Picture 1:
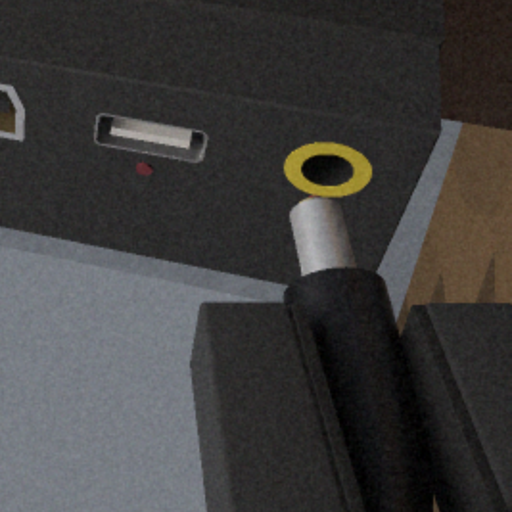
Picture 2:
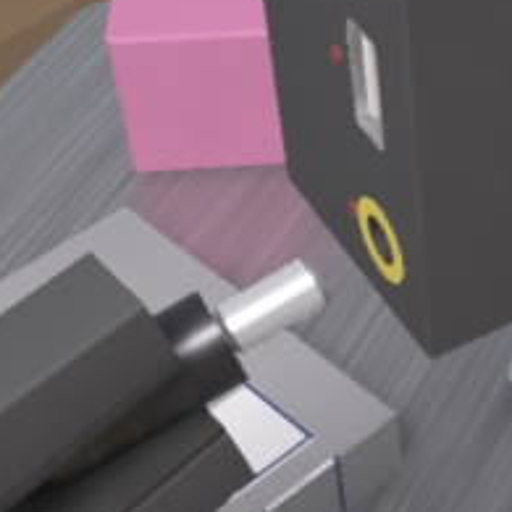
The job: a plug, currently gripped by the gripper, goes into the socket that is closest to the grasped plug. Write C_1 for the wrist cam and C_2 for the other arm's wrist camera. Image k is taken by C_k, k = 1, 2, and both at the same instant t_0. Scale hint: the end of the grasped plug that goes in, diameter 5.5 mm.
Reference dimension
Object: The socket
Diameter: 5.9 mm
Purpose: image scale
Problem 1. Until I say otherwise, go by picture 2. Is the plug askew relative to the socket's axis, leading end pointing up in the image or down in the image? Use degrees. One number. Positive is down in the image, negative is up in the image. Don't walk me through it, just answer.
-8
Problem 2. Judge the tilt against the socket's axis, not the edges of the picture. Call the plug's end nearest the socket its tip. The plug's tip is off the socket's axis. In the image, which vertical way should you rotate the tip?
Down
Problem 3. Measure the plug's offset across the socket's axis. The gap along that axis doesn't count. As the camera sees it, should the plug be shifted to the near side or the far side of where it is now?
the far side
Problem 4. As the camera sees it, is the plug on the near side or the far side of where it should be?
the near side
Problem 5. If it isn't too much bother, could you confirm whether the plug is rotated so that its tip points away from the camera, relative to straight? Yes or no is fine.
No
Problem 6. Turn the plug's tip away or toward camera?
away
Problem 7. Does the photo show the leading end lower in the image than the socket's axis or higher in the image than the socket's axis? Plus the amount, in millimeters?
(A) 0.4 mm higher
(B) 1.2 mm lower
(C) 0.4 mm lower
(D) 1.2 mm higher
B
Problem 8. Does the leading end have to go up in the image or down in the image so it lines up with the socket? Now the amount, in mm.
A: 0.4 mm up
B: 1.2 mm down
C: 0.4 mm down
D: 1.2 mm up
D
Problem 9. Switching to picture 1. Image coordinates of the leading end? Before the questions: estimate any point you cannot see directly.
(314,206)
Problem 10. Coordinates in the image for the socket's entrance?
(327,170)
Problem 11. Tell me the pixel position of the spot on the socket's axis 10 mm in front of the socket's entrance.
(323,237)
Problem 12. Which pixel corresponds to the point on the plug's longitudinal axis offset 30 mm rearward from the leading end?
(374,468)
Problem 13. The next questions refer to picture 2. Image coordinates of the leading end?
(319,278)
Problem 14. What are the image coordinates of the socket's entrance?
(380,240)
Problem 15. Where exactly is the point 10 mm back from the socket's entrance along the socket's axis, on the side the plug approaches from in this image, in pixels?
(294,276)
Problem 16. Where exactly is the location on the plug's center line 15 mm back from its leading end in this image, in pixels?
(187,355)
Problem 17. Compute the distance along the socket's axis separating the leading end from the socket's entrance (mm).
8.6 mm
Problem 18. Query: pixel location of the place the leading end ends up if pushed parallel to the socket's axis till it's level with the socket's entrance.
(394,246)
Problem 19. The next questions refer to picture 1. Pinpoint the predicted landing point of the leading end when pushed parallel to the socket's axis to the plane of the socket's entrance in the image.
(317,149)
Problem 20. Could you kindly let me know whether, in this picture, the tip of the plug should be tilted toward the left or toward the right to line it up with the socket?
The tip should be tilted toward the right.
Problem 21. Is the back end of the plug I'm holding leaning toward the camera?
No.
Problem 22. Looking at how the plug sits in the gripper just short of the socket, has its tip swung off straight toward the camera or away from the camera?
Its tip has swung 5° toward the camera.
